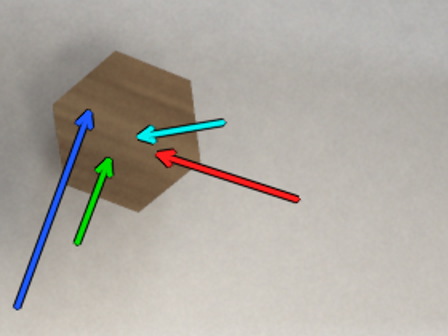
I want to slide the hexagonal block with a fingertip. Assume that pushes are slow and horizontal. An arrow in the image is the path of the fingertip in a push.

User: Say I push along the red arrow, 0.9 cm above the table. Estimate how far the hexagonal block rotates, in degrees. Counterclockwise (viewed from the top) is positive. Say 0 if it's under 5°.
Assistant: 0

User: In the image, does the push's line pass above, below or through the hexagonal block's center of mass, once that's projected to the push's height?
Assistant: Through it

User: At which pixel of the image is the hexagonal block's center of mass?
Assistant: [120, 138]

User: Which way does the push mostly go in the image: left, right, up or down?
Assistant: left
